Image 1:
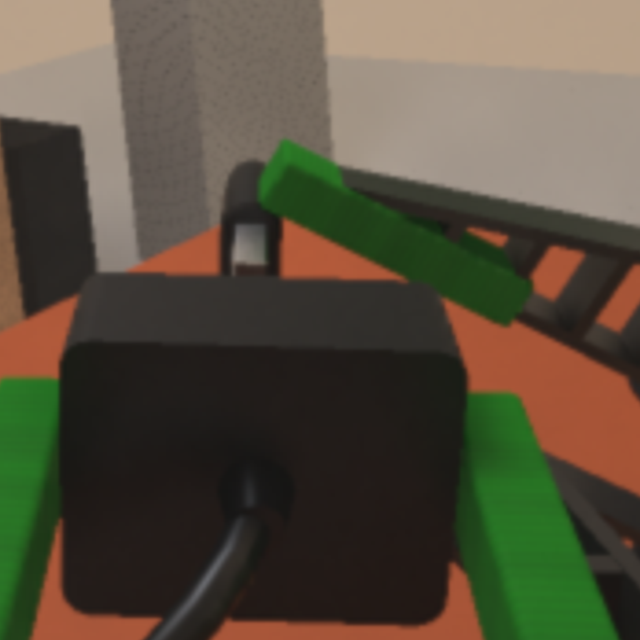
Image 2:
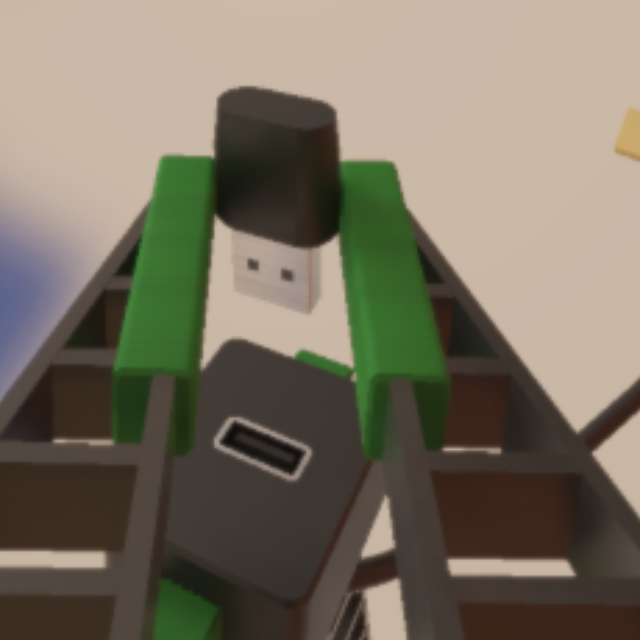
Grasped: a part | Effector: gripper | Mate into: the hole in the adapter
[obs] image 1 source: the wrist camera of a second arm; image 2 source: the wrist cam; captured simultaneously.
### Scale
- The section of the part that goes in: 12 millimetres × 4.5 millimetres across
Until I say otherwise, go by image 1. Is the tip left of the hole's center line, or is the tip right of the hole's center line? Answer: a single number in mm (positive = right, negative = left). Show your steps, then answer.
Tip at (247, 302), hole at (255, 405)
Gap along the axis ≈ 27.1 mm
Pushed straight in, it lands at (248, 412)
Its miss has a component of 7.2 px left
Scale that way ≈ 8.88 px/mm
Offset = 7.2 / 8.88 = 0.8 mm
Answer: -0.8
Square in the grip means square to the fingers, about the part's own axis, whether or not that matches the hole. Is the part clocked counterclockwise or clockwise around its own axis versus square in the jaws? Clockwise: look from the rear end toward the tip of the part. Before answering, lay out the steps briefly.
Across its tip, its midline runs from (230, 301) to (264, 303)
Square in the fingers, that would run from (232, 295) to (262, 309)
So it's rolled about 26° clockwise
Answer: clockwise
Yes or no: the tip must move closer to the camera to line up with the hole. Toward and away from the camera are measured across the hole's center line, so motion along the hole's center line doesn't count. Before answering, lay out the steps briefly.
Image 1: tip at (247, 302), hole at (255, 405)
Image 2: tip at (277, 294), hole at (262, 447)
Let g be the gap along the axis, d the offset away from image 1's camera, and s the offset to the right in image 1
s ≈ -0.8 mm
In image 1 it looks 13.3 mm out along the axis: 0.52 g - 0.85 d = 13.3
In image 2 it looks 1.3 mm across the axis (right is positive): 0.89 d - 0.45 s = 1.3
Solving: g = 27.3 mm, d = 1.1 mm
Answer: yes
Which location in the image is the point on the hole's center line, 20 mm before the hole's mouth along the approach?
(254, 320)
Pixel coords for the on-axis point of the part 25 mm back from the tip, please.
(251, 222)
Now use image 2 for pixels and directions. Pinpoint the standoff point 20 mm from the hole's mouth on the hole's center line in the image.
(266, 336)
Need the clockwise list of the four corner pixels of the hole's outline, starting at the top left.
(233, 419), (307, 451), (293, 477), (217, 443)
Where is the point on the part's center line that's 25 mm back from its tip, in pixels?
(276, 138)
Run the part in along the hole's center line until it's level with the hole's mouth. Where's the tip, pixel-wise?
(270, 446)
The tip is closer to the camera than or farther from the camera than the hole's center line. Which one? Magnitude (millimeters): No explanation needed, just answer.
farther, 0.3 mm
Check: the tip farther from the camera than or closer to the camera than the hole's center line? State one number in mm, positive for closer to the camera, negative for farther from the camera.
-0.3
